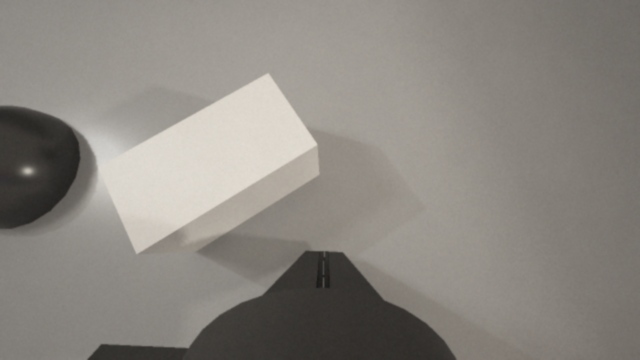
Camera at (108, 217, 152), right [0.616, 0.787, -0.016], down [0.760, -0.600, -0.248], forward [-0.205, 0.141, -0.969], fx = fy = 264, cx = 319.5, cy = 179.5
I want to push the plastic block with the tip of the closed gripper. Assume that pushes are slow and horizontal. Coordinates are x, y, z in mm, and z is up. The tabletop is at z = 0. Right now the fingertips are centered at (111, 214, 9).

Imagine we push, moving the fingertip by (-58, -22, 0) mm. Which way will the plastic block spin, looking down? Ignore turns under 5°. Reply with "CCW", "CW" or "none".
CW

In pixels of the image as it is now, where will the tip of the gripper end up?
(228, 194)

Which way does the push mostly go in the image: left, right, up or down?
left

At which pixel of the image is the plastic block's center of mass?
(227, 171)
